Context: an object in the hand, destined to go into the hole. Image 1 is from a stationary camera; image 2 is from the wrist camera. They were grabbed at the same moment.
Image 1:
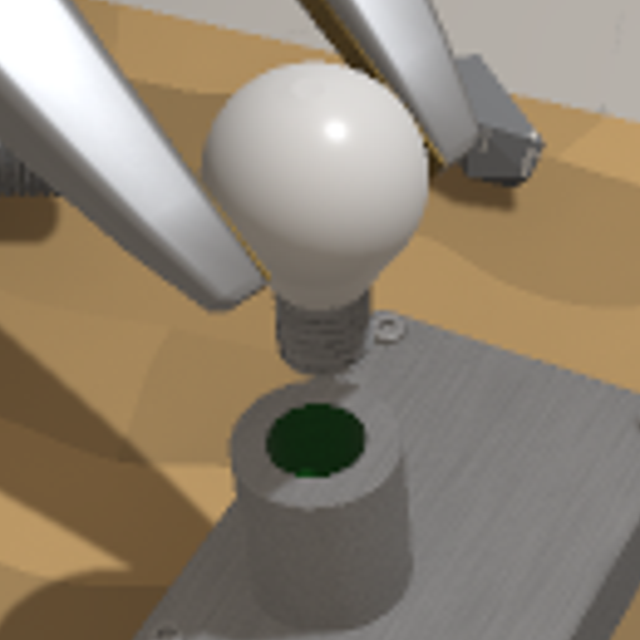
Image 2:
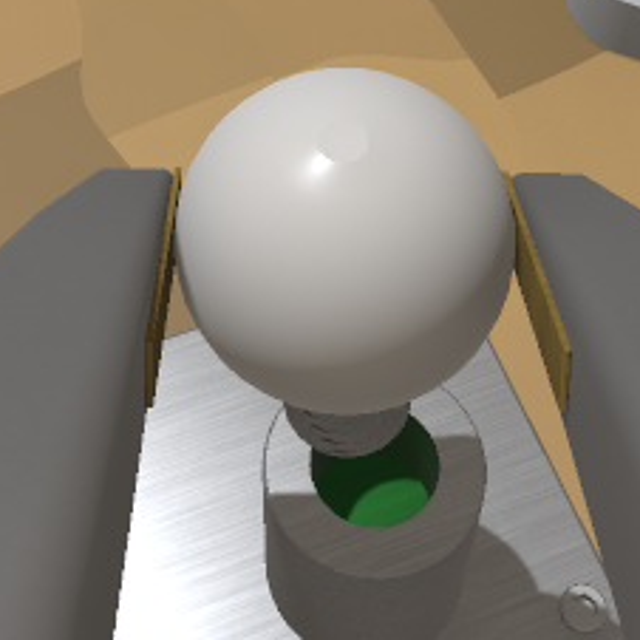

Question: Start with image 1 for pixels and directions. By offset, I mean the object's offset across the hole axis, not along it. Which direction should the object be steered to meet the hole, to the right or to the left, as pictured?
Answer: It should be steered to the left.

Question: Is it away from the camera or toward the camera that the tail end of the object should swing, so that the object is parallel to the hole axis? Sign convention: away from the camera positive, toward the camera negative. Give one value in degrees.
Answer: -1

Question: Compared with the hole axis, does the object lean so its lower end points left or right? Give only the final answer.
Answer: Left

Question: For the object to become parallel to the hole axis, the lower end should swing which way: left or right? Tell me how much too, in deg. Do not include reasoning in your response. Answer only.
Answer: Right, 2°

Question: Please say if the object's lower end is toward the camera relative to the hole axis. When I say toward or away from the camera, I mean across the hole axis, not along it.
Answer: No

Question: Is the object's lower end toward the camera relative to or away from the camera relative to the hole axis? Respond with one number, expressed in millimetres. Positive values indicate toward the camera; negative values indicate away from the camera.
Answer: -2.2
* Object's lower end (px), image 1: (325, 347)
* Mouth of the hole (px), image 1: (316, 440)
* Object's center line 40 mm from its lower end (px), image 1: (312, 129)
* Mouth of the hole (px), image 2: (374, 463)
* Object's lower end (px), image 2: (347, 397)
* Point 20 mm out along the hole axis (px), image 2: (382, 382)
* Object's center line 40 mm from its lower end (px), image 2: (343, 187)
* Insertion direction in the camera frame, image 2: [0.00, 0.66, 0.75]
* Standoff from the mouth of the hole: 16.9 mm
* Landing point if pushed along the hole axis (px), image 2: (343, 464)
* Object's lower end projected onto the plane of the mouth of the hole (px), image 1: (334, 427)
